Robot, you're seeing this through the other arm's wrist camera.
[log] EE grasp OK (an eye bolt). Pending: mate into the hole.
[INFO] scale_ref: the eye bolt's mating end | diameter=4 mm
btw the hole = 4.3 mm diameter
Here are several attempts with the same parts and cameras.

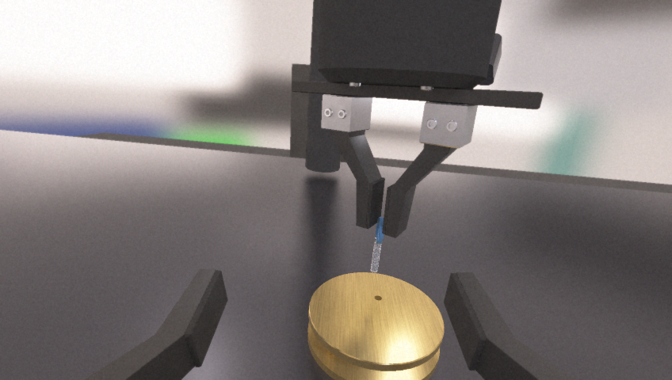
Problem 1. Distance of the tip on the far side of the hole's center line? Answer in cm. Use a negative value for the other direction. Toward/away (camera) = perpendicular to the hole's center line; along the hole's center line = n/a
0.20
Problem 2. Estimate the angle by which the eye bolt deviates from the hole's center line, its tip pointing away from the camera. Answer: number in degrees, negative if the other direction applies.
-3
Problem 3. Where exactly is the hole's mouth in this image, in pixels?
(378, 297)

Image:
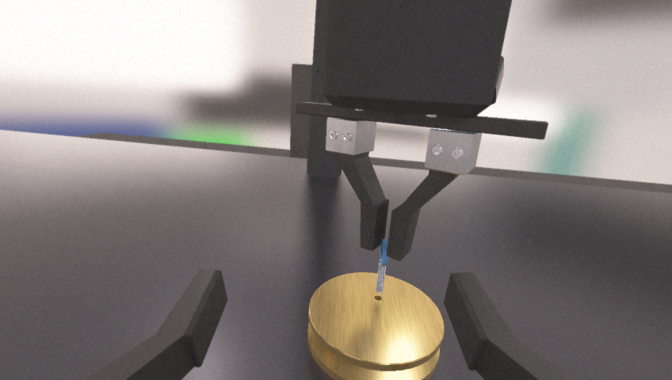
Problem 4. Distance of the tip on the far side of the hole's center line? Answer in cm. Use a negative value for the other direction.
-0.01
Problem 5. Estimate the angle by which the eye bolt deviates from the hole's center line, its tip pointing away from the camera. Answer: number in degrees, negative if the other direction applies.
0
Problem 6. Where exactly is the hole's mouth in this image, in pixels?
(378, 297)

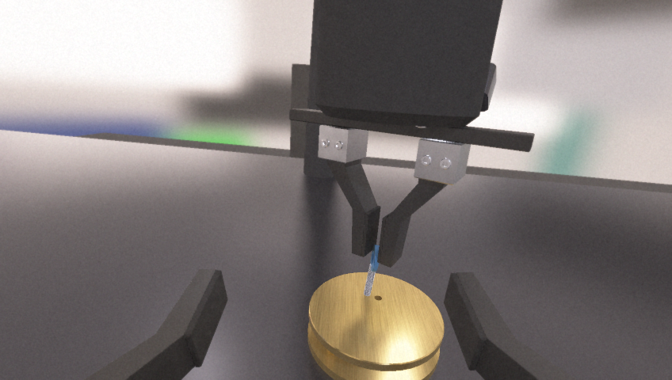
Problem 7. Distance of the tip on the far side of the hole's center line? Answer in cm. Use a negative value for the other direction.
0.12
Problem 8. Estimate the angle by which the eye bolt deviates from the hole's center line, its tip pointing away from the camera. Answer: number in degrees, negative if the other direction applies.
3
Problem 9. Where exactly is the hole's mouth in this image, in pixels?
(378, 297)

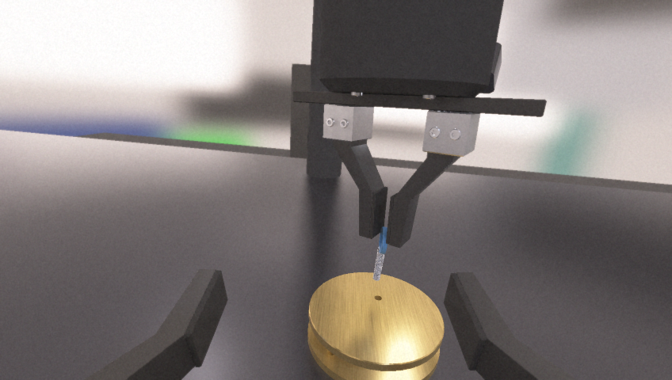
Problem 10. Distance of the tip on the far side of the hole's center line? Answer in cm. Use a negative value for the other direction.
0.07
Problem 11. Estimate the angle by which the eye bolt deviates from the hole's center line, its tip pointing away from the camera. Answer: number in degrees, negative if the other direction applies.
1
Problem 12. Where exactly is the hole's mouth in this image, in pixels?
(378, 297)
